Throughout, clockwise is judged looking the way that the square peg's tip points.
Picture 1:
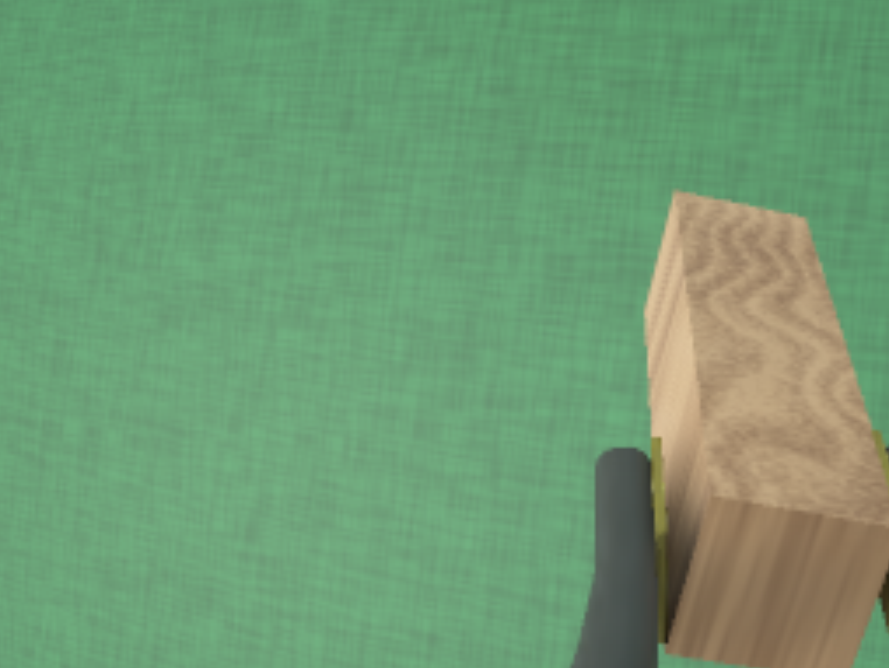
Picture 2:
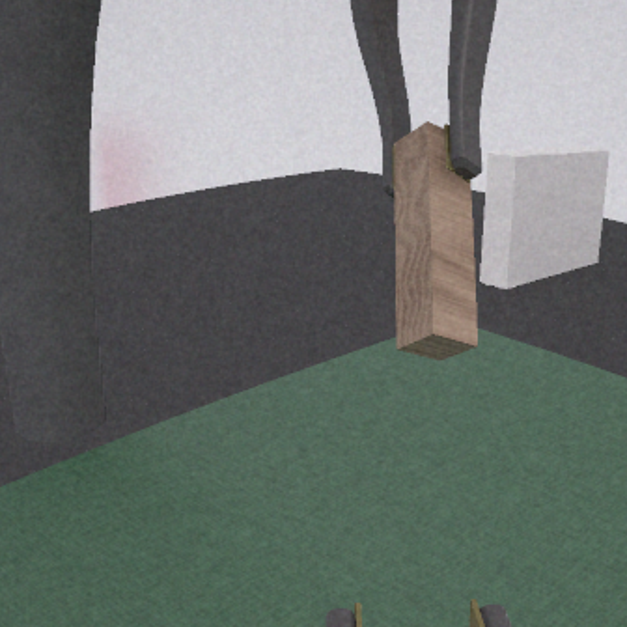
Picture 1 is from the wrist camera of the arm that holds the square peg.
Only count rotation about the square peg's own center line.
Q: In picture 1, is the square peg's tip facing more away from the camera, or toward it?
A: away

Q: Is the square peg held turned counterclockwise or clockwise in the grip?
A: clockwise

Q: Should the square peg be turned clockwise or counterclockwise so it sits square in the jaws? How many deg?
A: counterclockwise, 13°
